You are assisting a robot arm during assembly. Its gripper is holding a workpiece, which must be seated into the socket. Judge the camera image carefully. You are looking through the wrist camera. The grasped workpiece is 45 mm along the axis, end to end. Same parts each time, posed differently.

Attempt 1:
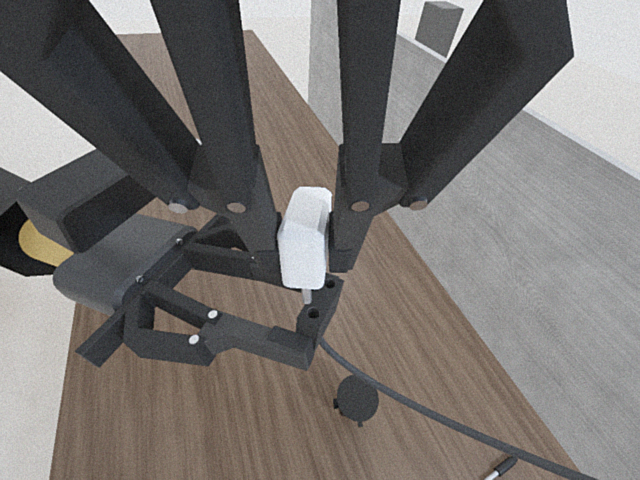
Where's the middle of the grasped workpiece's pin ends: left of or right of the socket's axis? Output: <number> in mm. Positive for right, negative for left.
-6.8

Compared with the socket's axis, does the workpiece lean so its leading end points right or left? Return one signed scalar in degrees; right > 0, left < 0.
7

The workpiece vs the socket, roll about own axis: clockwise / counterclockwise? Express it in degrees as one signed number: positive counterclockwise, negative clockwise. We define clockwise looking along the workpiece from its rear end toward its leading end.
19

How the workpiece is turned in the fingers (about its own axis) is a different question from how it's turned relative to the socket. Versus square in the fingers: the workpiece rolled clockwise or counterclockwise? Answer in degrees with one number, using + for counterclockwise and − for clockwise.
-7

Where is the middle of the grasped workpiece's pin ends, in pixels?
(309, 286)

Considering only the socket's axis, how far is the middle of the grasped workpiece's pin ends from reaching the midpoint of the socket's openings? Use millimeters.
4.2 mm

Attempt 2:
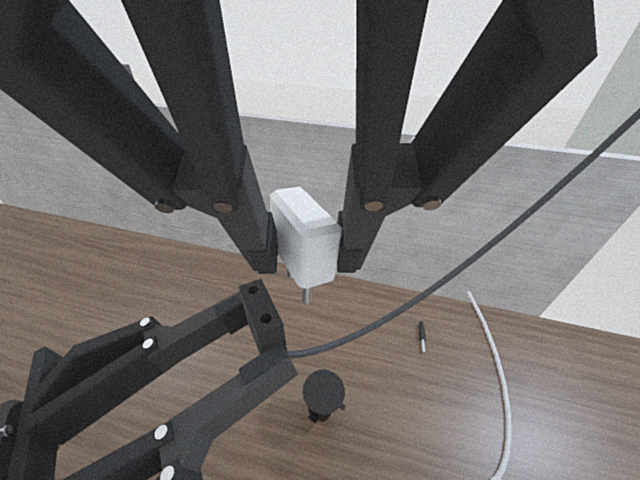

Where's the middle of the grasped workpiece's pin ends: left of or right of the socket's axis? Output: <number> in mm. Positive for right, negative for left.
19.0

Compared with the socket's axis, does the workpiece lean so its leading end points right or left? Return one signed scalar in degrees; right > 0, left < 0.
-6

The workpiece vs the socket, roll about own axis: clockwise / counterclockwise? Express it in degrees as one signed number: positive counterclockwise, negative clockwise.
0

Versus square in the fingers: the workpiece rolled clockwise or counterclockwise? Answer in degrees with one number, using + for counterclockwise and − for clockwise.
27

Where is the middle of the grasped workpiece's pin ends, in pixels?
(298, 287)

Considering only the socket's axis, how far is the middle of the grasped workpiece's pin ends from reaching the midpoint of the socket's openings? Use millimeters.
0.3 mm

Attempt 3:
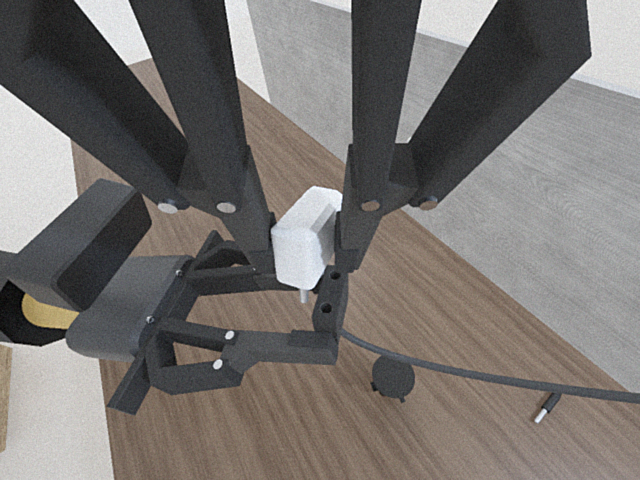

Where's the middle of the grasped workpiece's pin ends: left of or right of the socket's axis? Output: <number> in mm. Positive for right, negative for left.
-8.7

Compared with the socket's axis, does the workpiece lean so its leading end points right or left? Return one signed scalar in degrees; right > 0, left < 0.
-5

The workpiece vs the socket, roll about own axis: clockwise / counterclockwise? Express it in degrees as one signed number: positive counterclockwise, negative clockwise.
-8

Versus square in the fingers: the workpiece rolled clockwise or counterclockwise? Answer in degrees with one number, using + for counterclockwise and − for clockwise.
-23

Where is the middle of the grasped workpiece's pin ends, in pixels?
(312, 286)

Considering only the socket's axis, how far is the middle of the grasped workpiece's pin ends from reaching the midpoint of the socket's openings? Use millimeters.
2.4 mm

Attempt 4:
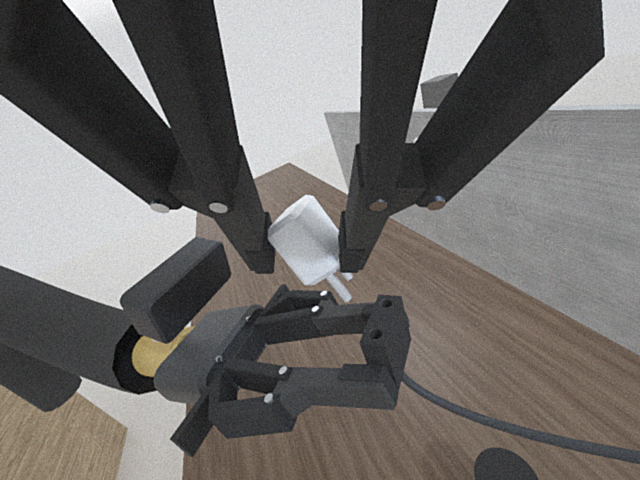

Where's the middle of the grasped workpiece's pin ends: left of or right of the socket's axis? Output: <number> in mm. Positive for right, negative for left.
-10.3

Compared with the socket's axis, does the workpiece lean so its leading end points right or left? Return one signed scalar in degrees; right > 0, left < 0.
18

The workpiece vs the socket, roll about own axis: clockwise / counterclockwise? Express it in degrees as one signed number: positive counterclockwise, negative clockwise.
23

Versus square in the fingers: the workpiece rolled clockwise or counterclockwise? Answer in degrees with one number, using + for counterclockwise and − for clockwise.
-10

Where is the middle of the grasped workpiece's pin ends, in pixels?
(349, 288)

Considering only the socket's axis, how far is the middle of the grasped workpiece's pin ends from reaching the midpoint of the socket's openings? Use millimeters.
15.5 mm

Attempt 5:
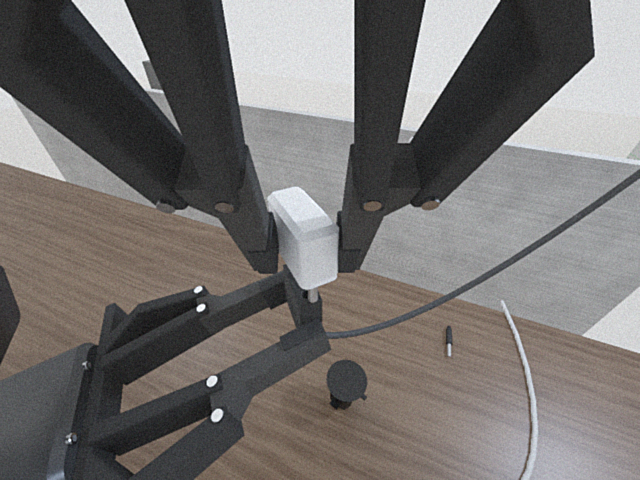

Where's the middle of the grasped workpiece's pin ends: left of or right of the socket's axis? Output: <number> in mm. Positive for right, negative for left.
1.5

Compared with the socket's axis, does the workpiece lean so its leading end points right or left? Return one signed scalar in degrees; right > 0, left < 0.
0

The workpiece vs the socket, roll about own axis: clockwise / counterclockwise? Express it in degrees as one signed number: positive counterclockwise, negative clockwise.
7

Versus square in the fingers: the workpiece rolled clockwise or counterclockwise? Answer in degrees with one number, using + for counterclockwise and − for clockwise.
26

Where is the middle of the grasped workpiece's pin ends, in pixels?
(304, 286)

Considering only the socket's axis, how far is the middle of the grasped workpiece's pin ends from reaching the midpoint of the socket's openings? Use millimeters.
1.5 mm

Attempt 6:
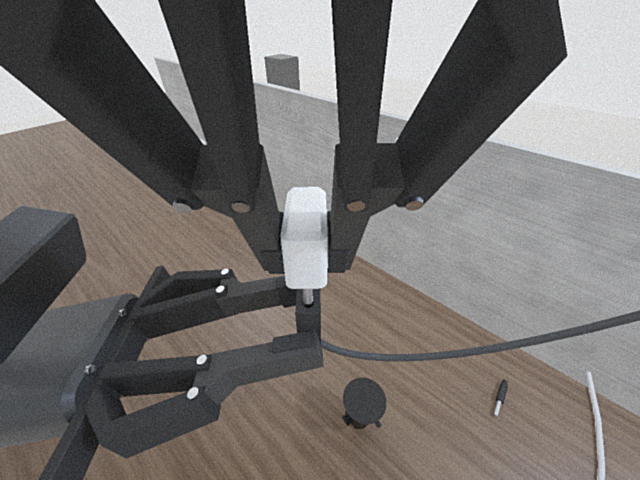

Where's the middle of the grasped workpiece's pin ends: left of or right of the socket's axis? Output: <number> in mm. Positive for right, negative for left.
0.0

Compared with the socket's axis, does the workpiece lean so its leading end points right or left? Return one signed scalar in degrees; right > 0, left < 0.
0

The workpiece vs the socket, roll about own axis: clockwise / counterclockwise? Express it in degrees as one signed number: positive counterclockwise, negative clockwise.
0

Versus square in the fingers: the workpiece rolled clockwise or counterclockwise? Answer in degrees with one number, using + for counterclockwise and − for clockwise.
0

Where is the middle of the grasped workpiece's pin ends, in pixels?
(308, 286)

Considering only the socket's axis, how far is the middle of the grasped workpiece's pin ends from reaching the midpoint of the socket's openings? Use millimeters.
1.4 mm

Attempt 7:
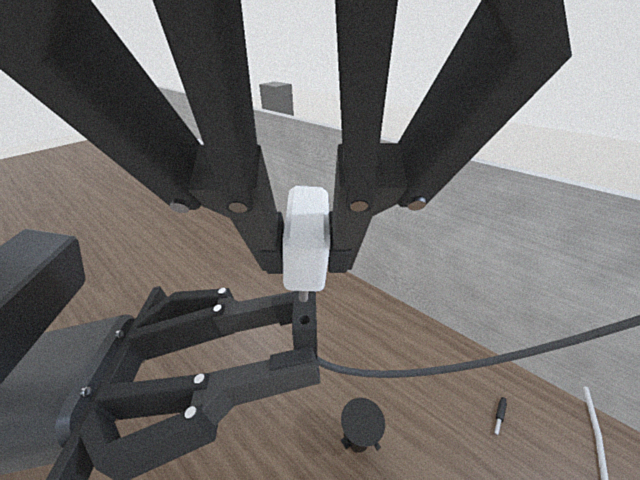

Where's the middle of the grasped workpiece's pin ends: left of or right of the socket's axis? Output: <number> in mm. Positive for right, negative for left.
0.2

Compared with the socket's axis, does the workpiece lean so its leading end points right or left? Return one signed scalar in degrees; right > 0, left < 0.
-4

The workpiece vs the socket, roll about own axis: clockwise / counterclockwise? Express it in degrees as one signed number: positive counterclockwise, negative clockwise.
-1

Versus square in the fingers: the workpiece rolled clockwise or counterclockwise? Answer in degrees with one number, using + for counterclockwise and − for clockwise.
0

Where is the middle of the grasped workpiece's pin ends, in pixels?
(303, 282)

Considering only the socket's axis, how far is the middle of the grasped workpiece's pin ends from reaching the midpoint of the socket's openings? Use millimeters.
11.4 mm
